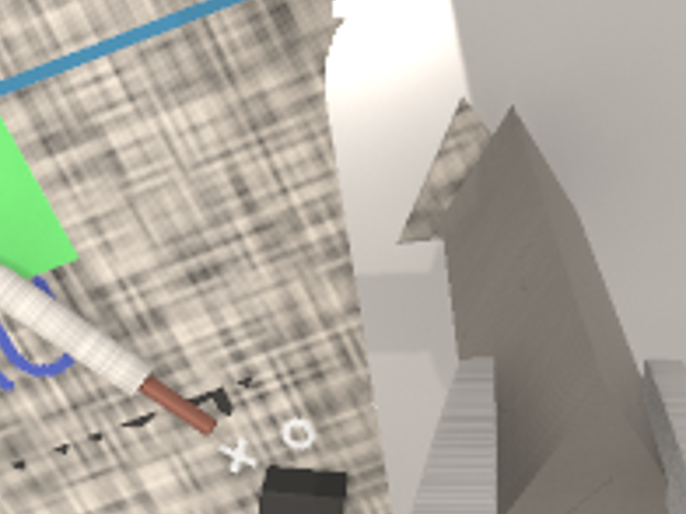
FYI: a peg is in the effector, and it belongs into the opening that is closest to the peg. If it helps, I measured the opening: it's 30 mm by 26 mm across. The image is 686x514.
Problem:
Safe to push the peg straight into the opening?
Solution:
Not yet. Tilt the peg's back end 10.3° toward the viewer, pivoting on its tip. Turn it 5.6° anticlockwise, as seen from its back end. Move the peg 6.9 mm to the left and 1.3 mm away from the viewer. Then guide it straight in.
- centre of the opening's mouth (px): (473, 189)
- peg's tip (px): (510, 180)
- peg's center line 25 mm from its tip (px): (530, 252)
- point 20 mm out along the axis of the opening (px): (477, 226)
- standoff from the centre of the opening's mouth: 3.3 mm
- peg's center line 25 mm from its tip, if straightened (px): (523, 227)
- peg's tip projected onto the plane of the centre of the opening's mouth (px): (509, 175)
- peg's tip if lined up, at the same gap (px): (473, 195)
